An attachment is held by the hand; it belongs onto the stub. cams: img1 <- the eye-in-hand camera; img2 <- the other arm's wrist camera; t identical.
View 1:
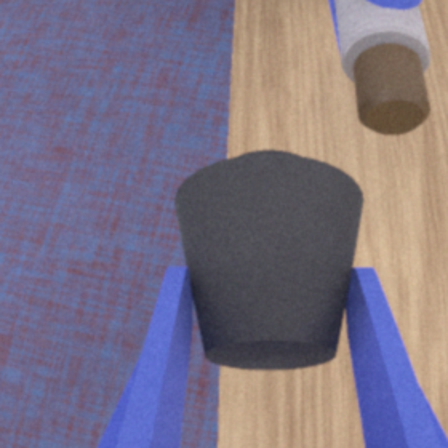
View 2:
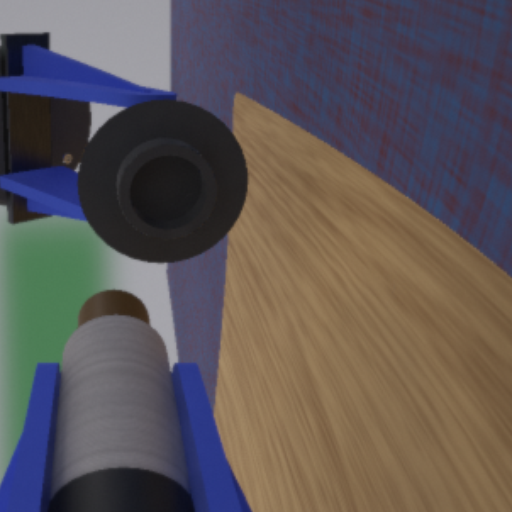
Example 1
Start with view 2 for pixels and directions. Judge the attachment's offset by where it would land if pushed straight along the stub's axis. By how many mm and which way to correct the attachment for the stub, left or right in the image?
19.6 mm left

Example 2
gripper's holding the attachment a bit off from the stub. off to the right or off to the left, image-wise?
to the right

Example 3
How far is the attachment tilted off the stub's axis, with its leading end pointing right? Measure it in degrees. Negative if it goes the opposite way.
+1.4

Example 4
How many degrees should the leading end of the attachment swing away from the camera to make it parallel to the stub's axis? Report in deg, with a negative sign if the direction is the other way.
+1.3

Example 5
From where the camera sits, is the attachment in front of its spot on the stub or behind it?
in front

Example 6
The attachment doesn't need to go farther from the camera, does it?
Yes, it does.

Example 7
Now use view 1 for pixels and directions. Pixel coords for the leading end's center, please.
(268, 178)

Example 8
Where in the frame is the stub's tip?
(394, 118)

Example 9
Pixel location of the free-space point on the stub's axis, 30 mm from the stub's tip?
(407, 223)

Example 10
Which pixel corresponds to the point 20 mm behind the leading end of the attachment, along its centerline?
(269, 247)

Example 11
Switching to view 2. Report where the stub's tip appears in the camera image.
(113, 317)

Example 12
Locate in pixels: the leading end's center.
(168, 193)

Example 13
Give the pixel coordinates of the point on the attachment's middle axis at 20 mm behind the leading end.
(159, 174)

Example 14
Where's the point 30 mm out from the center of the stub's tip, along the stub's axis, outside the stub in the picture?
(111, 269)

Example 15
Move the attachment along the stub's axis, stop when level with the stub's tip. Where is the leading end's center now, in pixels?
(173, 206)

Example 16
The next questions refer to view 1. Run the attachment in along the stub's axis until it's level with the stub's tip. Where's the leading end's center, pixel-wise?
(269, 143)

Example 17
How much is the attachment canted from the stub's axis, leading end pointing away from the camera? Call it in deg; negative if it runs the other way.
+0.9

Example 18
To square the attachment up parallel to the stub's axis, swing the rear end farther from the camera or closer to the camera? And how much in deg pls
0.9° farther
